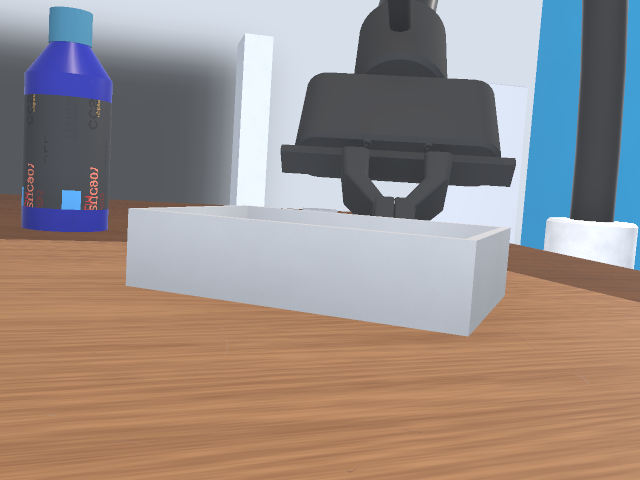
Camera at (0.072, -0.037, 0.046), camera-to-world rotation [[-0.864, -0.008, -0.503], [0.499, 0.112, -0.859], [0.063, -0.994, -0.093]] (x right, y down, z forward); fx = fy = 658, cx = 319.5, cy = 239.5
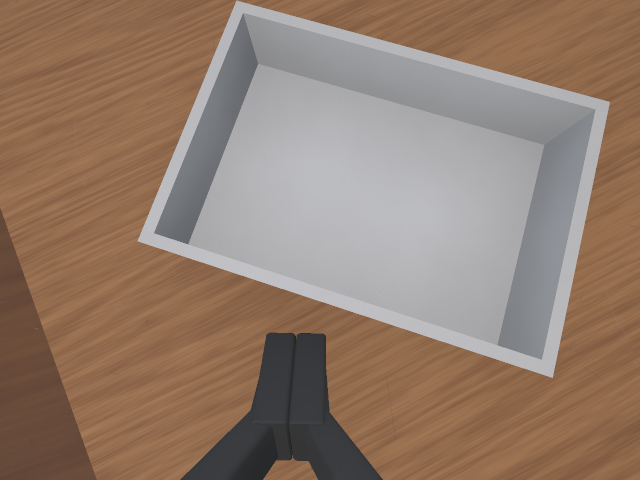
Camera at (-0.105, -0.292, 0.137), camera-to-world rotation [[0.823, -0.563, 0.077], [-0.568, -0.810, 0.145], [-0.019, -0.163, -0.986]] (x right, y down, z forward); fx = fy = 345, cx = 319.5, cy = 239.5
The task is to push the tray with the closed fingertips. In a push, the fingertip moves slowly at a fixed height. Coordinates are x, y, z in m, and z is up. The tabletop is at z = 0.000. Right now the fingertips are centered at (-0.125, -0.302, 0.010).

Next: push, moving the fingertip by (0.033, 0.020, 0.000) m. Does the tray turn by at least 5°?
No.

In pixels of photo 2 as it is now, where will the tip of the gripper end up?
(342, 255)

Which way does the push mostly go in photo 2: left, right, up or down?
up

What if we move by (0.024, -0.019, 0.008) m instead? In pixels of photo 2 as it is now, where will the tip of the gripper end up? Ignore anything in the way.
(387, 365)

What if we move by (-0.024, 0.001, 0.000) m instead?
(239, 392)

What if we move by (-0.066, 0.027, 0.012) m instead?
(74, 408)
